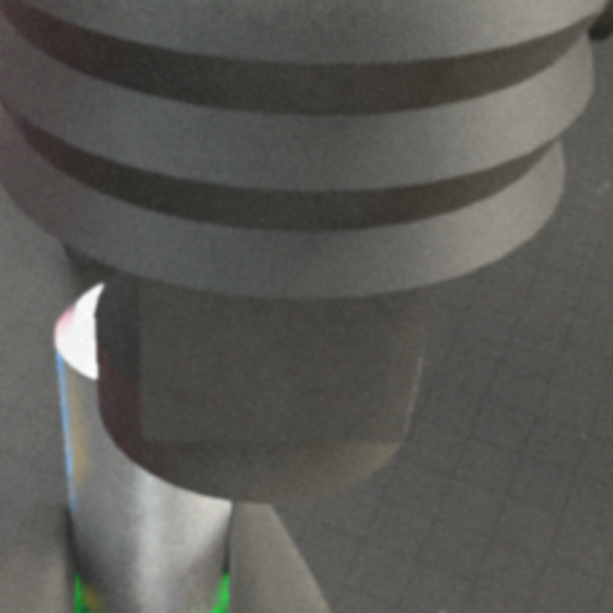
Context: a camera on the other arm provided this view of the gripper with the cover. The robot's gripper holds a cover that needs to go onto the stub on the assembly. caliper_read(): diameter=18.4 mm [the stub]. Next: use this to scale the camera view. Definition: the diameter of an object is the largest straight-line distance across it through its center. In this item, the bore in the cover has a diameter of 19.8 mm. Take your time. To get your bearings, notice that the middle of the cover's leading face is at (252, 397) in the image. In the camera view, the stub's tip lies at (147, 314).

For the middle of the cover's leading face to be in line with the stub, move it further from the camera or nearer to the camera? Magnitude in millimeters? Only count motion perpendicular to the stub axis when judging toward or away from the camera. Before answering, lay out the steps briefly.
Leading end at (252, 397), stub at (147, 314)
Gap along the axis ≈ 0.5 mm
Pushed straight on, it lands at (252, 402)
Its miss has a component of 85.8 px nearer to the camera
Scale that way ≈ 6.24 px/mm
Offset = 85.8 / 6.24 = 13.7 mm
Final answer: 13.7 mm further

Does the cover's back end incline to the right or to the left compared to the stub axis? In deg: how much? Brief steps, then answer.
Leading end at (252, 397)
30 mm back along its center line: (281, 57)
If it were straight, that would be at (275, 53)
The difference has a component of 6.3 px to the right
At about 14.41 px/mm, that's 6.3 / 14.41 = 0.4 mm
Its back end leans asin(0.4 / 30) = 1° that way, so its leading end points to the left
Final answer: 1° right
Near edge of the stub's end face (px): (143, 356)
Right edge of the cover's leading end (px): (407, 401)
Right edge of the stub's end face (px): (219, 315)
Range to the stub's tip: 11.0 cm
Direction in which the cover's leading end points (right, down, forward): [-0.01, 0.69, 0.73]
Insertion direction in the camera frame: [0.00, 0.71, 0.71]
